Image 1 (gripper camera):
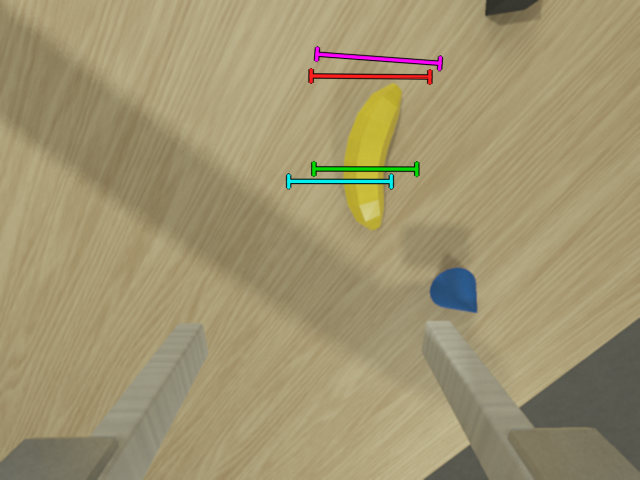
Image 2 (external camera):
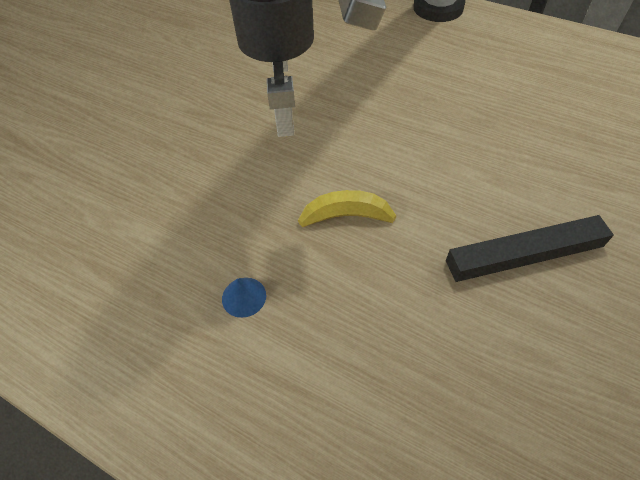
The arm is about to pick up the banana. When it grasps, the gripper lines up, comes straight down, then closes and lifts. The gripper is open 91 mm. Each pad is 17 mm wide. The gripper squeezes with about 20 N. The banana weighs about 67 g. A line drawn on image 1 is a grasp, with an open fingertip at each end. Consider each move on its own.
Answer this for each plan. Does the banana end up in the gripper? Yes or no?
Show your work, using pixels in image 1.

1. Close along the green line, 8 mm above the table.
Open fingertips: [313, 168] and [416, 169]
Way in: clear.
The fingers overlap it by 22 mm from their tips.
Width at the pads: 34 mm
Once gripped, the pads press on it head-on.
Weight: about 67 g
Center of mass: [369, 163], 5 mm horizontally from the middle of where it's gripped
The pads can hold that.
Answer: Yes

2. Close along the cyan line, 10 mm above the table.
Open fingertips: [288, 181] and [391, 181]
Way in: clear.
The fingers overlap it by 20 mm from their tips.
Width at the pads: 35 mm
Once gripped, the pads press on it about 5° from head-on.
Weight: about 67 g
Center of mass: [369, 163], 16 mm horizontally from the middle of where it's gripped
The pads can hold that.
Answer: Yes
